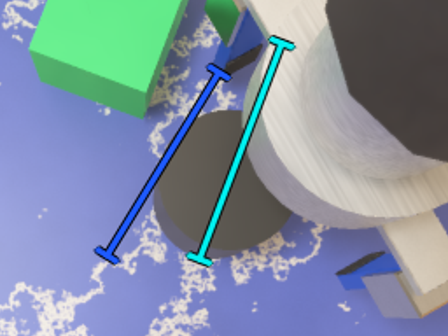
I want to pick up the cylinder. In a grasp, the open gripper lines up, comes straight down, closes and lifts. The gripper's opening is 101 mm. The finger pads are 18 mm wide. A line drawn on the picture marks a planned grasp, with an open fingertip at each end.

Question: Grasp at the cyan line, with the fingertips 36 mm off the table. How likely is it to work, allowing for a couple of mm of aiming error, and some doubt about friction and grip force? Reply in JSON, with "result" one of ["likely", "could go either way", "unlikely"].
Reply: {"result": "likely"}
